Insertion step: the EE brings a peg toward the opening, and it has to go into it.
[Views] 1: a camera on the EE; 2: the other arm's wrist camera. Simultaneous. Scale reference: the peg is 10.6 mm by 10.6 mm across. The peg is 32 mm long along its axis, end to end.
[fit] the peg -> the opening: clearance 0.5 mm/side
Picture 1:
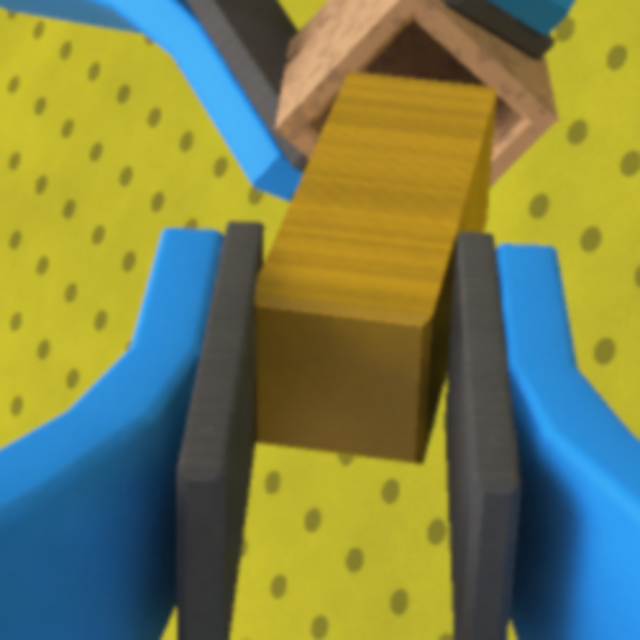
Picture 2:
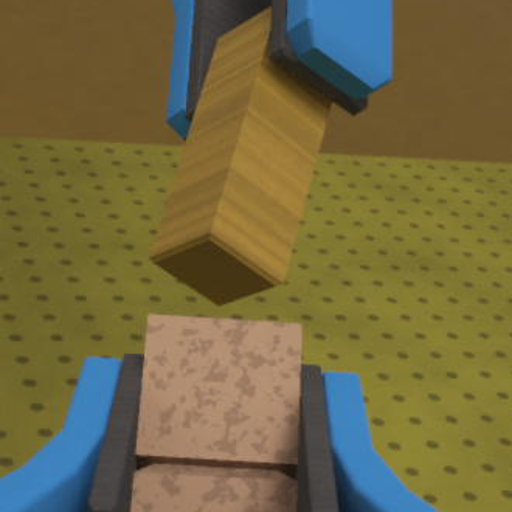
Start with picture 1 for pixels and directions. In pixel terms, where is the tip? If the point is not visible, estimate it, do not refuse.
(419, 143)
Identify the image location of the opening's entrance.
(417, 124)
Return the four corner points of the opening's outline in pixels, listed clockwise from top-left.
(413, 20), (524, 120), (420, 223), (310, 128)
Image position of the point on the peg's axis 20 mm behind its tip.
(371, 285)
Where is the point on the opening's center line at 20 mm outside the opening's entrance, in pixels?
(419, 225)
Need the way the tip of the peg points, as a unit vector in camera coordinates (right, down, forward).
[0.15, -0.54, 0.83]
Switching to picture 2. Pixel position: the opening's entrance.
(222, 355)
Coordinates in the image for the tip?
(214, 274)
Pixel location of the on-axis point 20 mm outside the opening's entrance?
(232, 198)
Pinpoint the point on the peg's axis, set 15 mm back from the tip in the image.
(247, 161)
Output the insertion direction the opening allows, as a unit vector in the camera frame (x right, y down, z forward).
[-0.04, 0.92, -0.40]
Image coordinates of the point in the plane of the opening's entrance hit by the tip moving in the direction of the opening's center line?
(209, 349)
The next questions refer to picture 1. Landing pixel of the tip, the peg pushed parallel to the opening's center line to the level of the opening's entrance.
(418, 101)
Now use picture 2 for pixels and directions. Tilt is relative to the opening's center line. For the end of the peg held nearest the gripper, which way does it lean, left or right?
right
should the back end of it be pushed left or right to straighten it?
left
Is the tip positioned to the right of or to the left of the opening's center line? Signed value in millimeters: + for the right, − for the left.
-1
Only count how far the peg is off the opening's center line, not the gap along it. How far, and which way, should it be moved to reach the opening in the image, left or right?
1 mm right
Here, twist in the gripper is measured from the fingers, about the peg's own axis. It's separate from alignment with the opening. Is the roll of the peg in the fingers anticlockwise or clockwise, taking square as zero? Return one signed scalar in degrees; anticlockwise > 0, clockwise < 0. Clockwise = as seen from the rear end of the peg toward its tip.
1
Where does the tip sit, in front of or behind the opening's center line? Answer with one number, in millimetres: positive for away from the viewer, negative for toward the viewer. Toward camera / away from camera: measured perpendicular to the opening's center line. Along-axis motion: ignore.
-1
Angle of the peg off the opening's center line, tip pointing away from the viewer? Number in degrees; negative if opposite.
3
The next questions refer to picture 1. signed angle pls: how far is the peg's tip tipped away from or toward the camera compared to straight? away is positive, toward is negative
-6°
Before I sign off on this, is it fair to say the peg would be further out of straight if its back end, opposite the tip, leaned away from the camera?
Yes
